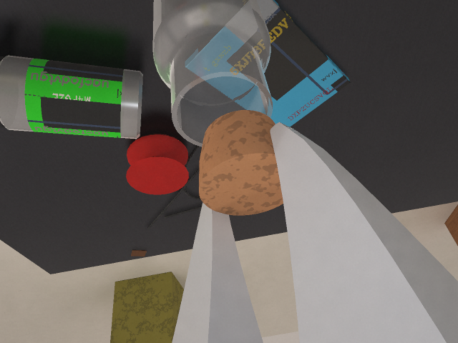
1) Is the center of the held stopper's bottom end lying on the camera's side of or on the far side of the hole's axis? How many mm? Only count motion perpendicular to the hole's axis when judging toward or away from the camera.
far side, 7.3 mm
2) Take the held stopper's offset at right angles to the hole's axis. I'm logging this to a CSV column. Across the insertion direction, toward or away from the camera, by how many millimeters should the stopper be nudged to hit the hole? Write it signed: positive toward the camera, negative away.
7.3
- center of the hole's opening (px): (222, 114)
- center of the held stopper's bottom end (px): (240, 138)
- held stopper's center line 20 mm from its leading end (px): (249, 182)
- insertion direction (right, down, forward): [-0.12, -0.78, 0.62]
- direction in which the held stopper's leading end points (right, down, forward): [-0.12, -0.78, 0.62]
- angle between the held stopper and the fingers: 0°
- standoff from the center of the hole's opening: 5.9 mm
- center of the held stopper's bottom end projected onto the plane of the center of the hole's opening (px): (238, 126)
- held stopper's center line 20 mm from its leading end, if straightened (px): (249, 182)
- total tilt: 0°
